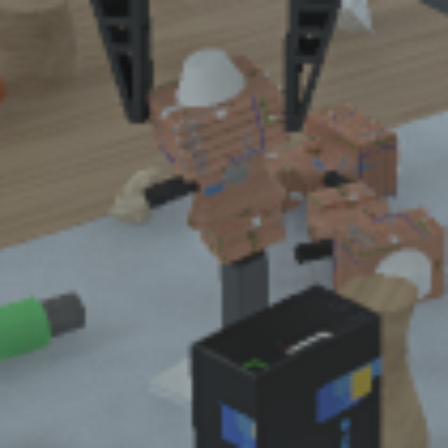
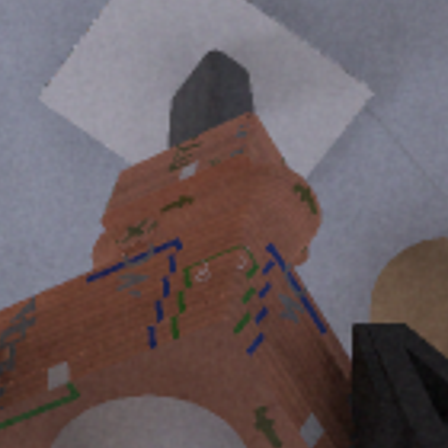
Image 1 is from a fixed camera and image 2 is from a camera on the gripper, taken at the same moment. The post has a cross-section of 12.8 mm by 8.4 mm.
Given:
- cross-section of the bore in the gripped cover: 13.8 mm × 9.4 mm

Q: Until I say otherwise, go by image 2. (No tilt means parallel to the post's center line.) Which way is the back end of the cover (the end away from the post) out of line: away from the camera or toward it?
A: Away from the camera

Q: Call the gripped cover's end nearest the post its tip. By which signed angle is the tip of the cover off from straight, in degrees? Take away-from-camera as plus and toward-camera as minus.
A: -8°

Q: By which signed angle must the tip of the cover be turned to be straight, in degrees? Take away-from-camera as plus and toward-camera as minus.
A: +8°

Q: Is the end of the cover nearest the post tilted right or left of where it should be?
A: right

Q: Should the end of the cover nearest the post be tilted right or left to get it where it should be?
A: left

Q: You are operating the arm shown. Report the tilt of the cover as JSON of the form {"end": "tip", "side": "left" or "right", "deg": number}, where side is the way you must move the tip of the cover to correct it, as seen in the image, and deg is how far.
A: {"end": "tip", "side": "left", "deg": 8}

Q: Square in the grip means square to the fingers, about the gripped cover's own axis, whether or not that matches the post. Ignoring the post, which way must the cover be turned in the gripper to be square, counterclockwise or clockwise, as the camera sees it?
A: It must be turned clockwise in the gripper.

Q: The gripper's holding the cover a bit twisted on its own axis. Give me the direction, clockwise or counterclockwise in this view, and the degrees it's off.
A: Counterclockwise, 31°

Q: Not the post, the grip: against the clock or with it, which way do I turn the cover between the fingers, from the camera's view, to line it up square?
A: with

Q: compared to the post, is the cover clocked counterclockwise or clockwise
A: clockwise

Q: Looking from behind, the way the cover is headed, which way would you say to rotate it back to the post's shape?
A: Counterclockwise.
